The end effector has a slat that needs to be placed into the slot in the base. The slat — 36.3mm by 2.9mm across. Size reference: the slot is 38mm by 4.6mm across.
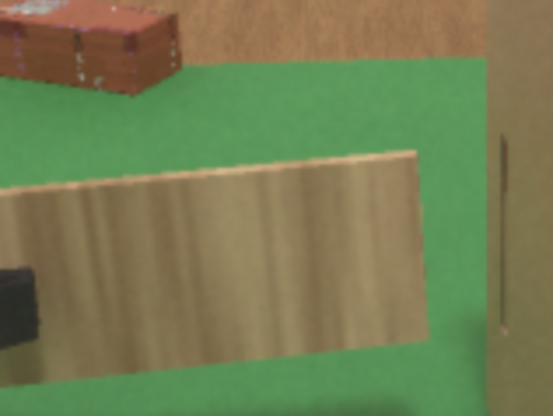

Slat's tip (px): [422, 247]
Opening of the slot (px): [503, 236]
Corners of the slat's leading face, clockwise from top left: [416, 150], [418, 155], [429, 340], [426, 333]
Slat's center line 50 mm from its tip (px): [138, 276]
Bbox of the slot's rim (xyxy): [500, 134, 506, 334]
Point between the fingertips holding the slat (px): [37, 290]
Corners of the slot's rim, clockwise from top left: [501, 134], [506, 143], [505, 334], [500, 323]
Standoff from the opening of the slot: 15.0 mm
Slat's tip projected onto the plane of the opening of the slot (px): [504, 240]
